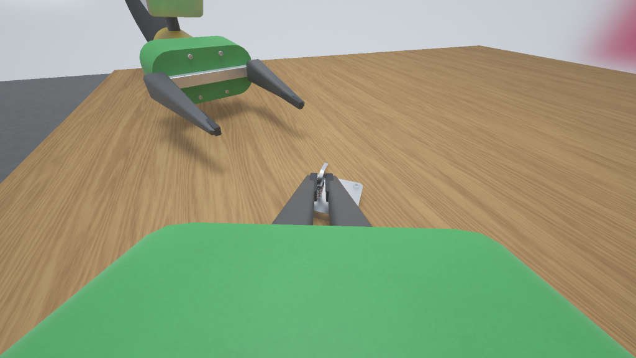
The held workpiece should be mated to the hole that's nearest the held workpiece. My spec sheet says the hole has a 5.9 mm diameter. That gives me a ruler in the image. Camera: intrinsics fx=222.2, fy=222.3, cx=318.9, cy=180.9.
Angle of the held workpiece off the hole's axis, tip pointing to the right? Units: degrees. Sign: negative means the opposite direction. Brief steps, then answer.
Tip at (318, 196)
20 mm back along its center line: (322, 175)
If it were straight, that would be at (318, 176)
The difference has a component of 4.0 px to the right
At about 1.34 px/mm, that's 4.0 / 1.34 = 3.0 mm
Its top leans asin(3.0 / 20) = 9° that way, so its tip points to the left
=> -9
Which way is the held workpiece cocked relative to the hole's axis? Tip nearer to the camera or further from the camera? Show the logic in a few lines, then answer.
Tip at (318, 196)
20 mm back along its center line: (322, 175)
If it were straight, that would be at (318, 176)
The difference has a component of 1.3 px further from the camera
At about 0.83 px/mm, that's 1.3 / 0.83 = 1.6 mm
Its top leans asin(1.6 / 20) = 5° that way, so its tip points nearer to the camera
=> Nearer
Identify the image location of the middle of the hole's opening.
(318, 195)
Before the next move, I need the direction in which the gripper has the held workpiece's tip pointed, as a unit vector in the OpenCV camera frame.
[-0.17, 0.80, 0.57]
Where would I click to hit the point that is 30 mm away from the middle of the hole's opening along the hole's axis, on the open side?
(319, 165)
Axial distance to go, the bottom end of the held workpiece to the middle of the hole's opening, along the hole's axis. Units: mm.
0.5 mm
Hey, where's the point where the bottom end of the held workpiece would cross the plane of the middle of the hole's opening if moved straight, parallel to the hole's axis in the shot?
(318, 196)
